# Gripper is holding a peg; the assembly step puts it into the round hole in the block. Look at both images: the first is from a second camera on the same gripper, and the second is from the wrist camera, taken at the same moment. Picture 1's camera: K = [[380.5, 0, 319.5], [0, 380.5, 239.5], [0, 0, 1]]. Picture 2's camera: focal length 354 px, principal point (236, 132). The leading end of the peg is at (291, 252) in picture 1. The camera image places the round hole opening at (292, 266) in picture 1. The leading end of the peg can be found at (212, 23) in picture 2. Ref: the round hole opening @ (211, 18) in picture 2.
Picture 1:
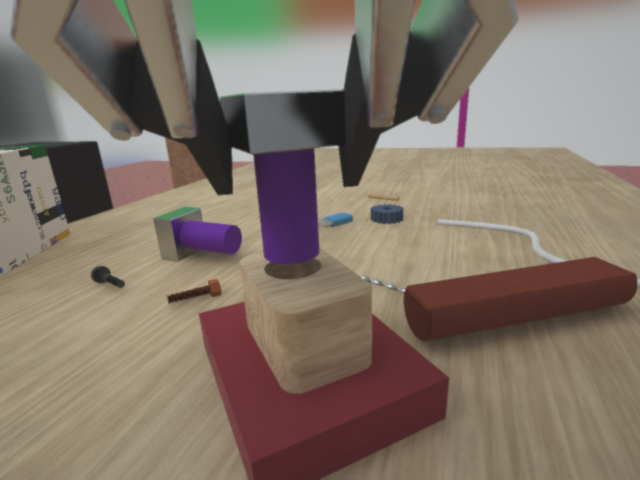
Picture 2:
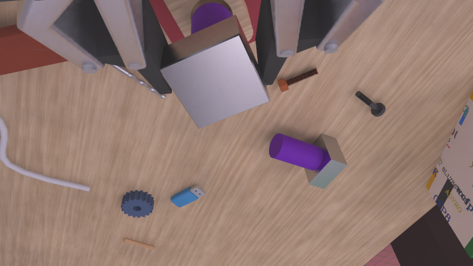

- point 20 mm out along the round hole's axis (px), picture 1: (289, 218)
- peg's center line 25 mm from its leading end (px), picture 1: (286, 190)
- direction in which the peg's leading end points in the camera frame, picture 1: [0.05, 0.94, 0.35]
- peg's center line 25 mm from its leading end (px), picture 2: (214, 46)
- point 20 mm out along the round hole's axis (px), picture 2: (213, 35)
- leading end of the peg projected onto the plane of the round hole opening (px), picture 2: (212, 18)
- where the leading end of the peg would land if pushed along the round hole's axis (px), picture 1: (292, 266)
